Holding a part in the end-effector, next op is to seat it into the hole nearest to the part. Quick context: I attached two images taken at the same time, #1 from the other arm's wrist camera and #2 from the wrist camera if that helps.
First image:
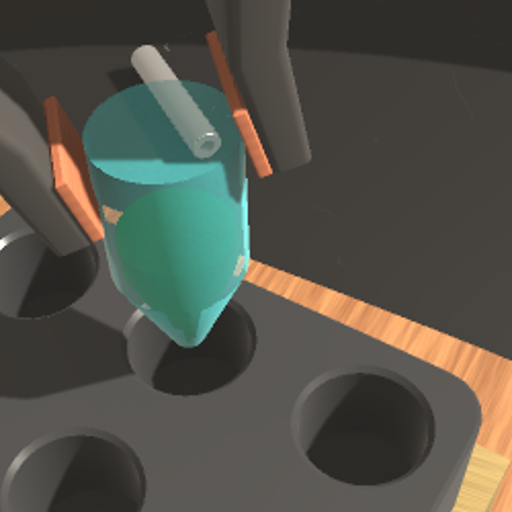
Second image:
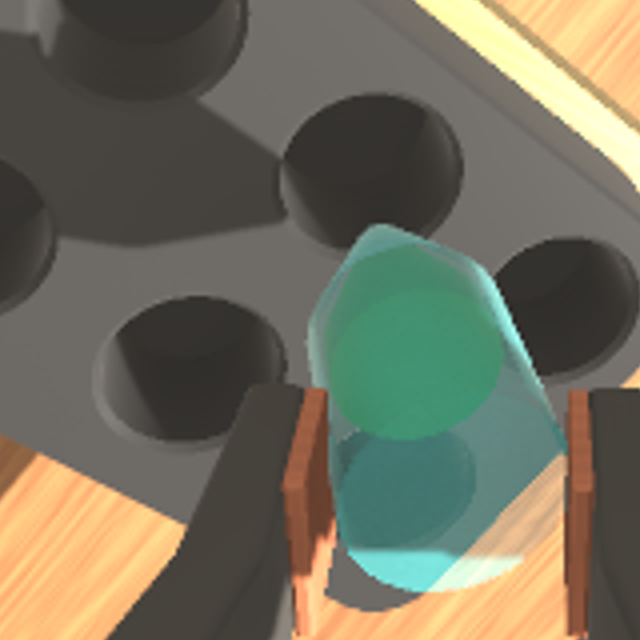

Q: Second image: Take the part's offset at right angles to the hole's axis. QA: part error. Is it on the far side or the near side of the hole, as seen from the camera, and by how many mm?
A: Far side, 6 mm
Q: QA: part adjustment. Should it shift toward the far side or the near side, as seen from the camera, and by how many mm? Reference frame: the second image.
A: Near side, 6 mm
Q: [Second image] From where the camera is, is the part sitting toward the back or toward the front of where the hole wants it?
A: back
